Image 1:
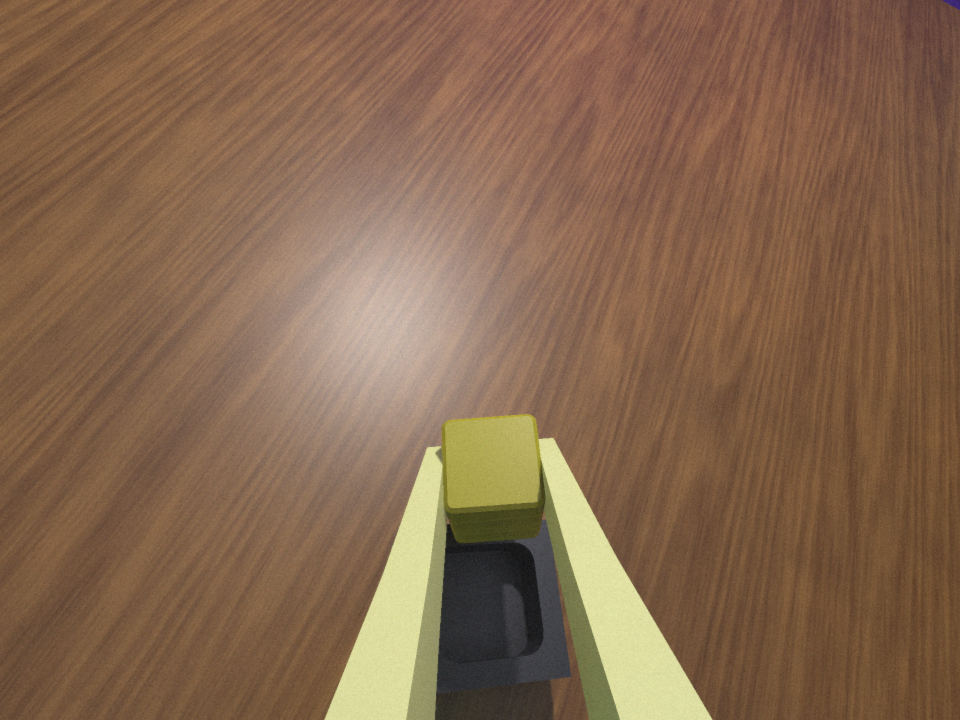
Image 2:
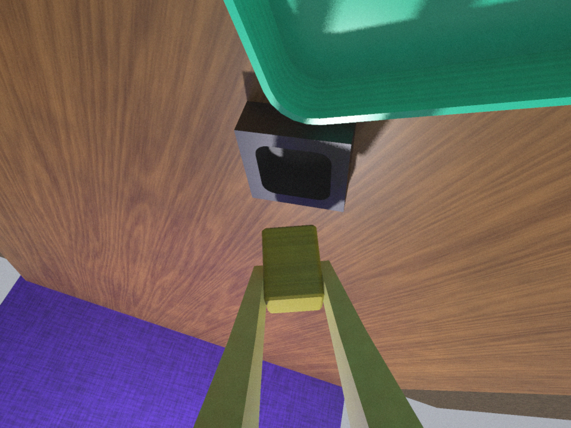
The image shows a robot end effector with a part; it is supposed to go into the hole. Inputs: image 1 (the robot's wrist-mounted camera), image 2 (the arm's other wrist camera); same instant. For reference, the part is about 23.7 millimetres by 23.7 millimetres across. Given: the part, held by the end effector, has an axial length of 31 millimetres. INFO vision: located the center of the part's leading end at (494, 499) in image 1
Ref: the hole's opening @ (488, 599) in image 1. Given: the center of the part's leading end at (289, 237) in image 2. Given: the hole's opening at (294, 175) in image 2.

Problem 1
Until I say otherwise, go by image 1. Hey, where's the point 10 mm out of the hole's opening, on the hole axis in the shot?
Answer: (498, 595)
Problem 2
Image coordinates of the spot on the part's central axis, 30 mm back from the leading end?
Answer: (491, 462)
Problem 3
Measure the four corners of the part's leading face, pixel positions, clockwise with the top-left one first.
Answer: (455, 465), (528, 460), (536, 535), (458, 540)
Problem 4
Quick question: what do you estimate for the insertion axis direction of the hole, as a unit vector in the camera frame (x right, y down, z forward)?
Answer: [-0.26, 0.45, 0.86]
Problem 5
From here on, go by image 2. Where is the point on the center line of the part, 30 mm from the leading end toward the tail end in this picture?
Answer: (294, 302)
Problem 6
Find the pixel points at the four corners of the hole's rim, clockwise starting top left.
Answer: (253, 144), (332, 154), (329, 201), (263, 191)
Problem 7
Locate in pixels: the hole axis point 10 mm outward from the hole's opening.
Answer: (288, 194)
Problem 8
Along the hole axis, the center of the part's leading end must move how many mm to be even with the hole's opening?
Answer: 16 mm
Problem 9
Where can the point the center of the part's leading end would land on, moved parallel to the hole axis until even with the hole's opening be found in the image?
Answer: (297, 208)
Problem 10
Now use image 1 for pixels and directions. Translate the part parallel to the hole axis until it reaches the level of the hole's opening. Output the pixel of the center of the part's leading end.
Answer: (480, 512)
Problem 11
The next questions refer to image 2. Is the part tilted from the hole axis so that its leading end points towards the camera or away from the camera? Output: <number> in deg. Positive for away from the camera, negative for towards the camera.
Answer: -1
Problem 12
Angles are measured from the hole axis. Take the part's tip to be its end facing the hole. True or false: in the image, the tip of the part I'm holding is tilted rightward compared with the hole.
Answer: False
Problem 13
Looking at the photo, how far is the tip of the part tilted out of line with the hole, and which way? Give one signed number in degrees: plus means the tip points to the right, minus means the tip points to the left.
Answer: -18°
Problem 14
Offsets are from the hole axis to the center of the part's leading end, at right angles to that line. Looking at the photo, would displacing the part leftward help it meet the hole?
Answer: Yes
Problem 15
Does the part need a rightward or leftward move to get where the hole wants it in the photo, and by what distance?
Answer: Leftward, 5 mm
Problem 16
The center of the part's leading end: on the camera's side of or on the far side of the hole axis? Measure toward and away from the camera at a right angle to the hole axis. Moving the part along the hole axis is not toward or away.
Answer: far side
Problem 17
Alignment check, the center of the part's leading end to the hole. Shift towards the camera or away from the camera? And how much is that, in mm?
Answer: towards, 25 mm
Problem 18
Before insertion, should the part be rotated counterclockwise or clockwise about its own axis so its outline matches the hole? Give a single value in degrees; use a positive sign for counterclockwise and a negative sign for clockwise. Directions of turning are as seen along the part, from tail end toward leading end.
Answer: +2
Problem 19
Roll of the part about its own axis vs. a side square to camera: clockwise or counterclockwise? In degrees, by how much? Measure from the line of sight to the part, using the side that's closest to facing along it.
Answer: 0°
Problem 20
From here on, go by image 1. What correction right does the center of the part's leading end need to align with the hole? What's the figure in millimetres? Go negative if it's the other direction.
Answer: +3
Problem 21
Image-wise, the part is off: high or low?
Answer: High
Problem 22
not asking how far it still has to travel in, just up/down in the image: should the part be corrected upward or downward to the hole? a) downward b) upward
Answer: a
